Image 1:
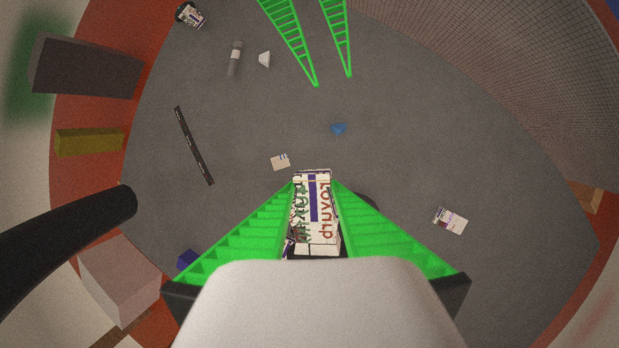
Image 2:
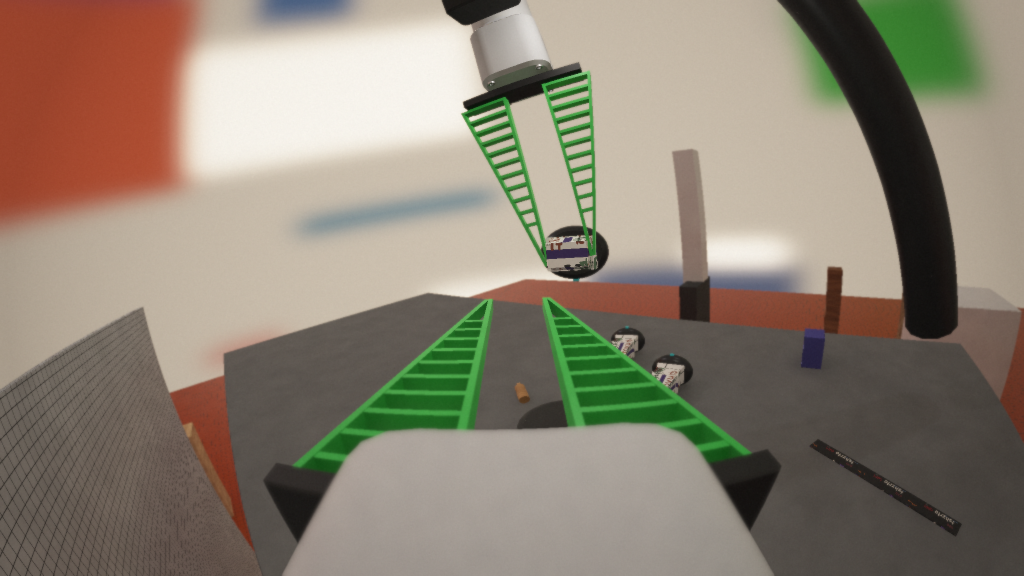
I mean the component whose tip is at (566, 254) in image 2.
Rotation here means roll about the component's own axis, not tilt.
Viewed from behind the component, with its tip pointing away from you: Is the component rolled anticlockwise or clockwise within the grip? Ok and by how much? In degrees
10 degrees anticlockwise
